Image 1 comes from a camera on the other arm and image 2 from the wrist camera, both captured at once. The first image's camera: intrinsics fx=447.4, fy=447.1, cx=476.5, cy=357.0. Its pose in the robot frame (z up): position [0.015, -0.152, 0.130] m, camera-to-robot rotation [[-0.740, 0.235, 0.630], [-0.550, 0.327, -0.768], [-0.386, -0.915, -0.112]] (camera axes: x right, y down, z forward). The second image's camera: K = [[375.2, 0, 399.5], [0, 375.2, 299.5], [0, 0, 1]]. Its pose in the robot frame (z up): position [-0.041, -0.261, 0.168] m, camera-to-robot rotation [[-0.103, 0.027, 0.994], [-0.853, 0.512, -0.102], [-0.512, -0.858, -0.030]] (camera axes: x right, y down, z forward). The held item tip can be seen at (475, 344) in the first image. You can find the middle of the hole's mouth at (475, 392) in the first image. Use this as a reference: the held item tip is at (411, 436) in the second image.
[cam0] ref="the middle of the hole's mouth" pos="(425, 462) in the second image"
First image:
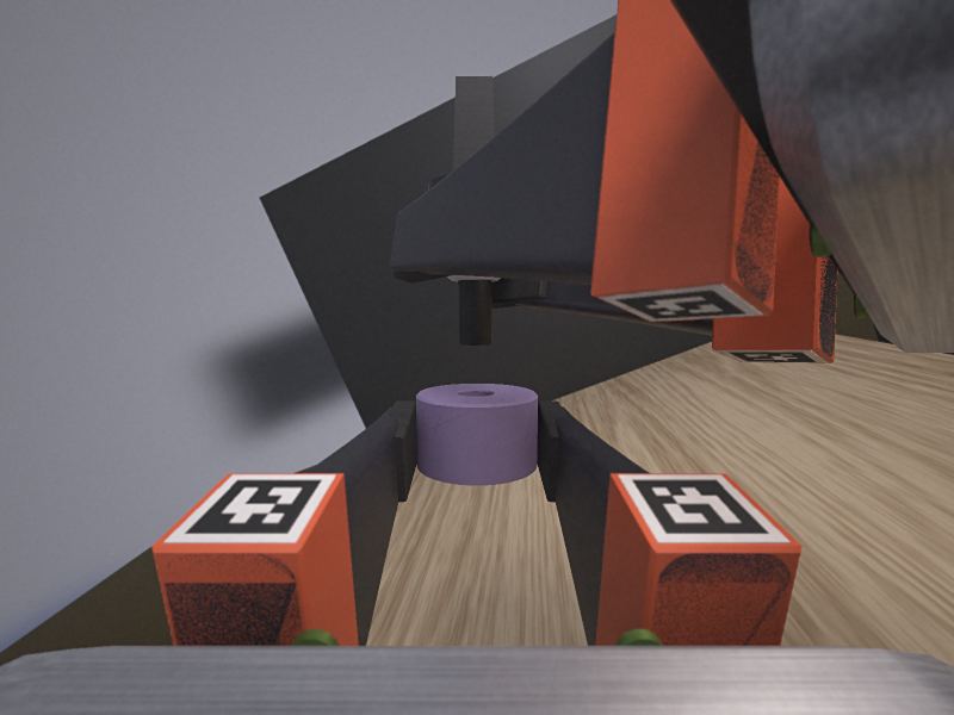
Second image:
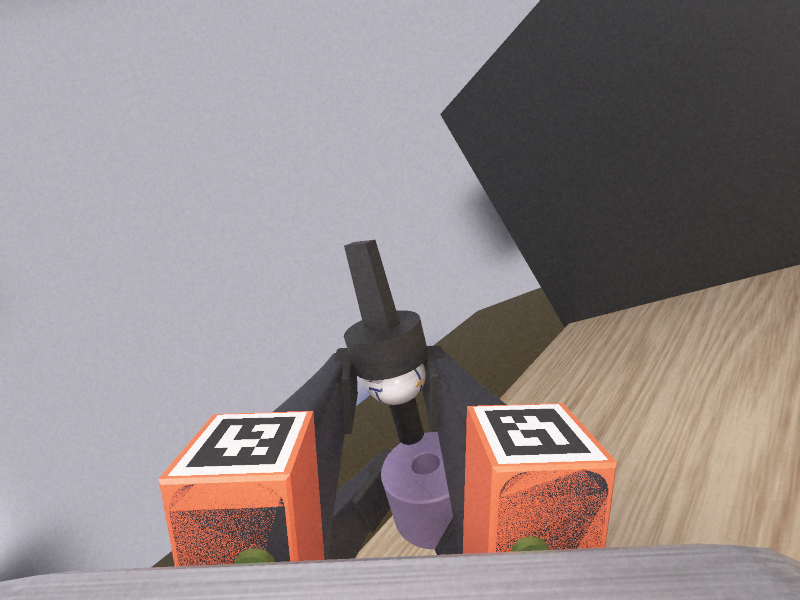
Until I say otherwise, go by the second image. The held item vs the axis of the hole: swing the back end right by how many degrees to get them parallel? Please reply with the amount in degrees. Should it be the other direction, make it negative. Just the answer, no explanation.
0
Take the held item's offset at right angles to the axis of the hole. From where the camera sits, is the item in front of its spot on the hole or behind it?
in front
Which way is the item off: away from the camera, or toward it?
toward
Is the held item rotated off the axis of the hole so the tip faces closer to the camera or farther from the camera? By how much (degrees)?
0 degrees
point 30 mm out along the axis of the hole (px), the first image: (475, 292)
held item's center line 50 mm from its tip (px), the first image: (474, 166)
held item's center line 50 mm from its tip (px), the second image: (377, 310)
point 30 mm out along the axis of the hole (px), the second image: (407, 396)
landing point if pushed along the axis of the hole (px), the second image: (420, 468)
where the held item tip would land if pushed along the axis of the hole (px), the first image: (475, 394)
